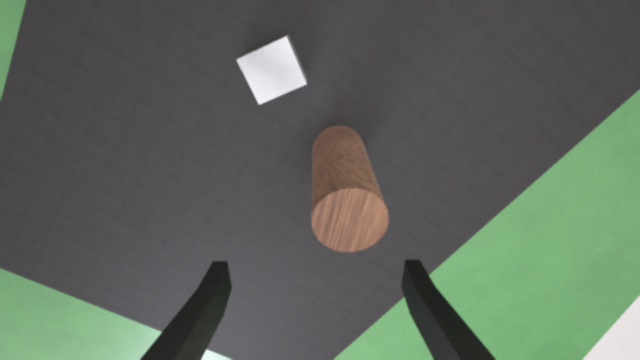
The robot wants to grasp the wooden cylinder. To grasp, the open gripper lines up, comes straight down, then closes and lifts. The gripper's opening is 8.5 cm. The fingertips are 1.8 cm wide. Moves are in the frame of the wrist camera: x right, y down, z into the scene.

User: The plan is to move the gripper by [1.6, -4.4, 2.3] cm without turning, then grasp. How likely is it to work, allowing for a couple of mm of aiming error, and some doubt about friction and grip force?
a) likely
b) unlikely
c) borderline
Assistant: a
